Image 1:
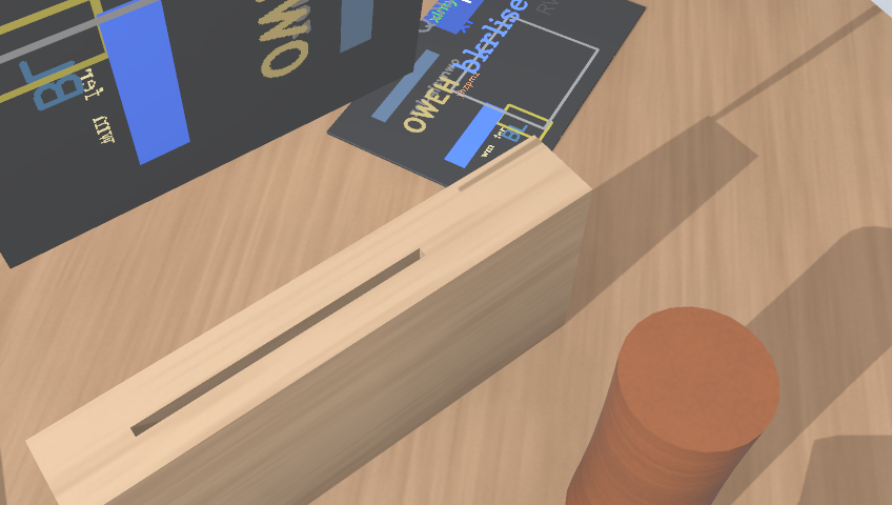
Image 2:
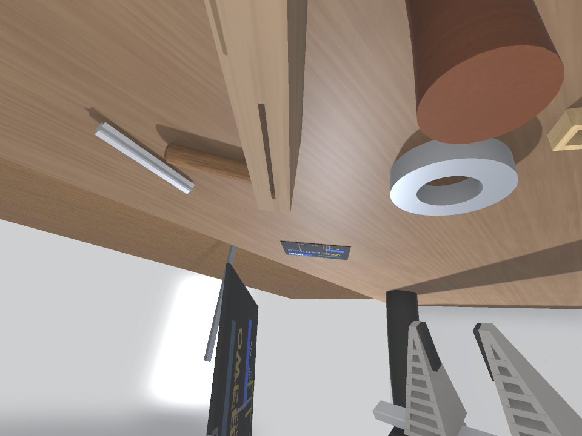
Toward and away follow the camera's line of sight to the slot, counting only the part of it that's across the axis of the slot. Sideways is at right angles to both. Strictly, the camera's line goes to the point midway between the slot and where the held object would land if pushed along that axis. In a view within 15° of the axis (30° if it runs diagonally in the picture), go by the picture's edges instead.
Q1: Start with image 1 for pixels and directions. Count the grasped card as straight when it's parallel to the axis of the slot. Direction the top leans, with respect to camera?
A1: Toward the camera.
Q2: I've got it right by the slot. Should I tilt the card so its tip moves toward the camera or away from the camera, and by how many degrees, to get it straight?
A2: Tip toward the camera, 6°
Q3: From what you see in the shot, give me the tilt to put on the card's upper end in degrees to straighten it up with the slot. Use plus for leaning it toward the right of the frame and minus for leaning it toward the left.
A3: -5°
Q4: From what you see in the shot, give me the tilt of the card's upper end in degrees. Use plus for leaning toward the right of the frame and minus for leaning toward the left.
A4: 5°
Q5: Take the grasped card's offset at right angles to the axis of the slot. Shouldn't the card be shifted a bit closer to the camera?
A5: No
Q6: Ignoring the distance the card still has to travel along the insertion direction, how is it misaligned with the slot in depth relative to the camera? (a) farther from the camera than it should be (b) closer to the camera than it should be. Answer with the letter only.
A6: b
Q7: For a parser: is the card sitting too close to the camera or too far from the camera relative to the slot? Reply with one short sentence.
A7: It is too close to the camera.
